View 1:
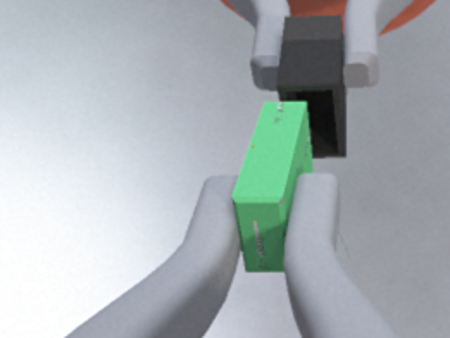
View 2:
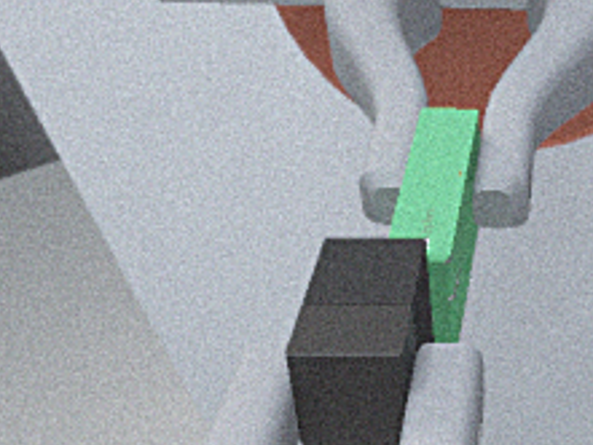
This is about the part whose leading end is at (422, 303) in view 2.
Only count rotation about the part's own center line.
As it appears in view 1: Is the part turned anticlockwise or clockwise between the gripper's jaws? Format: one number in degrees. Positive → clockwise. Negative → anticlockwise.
0

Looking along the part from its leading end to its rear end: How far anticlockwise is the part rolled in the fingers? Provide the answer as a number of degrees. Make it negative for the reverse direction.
0

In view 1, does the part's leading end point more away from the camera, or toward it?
away

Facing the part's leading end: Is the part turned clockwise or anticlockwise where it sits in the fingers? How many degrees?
0°
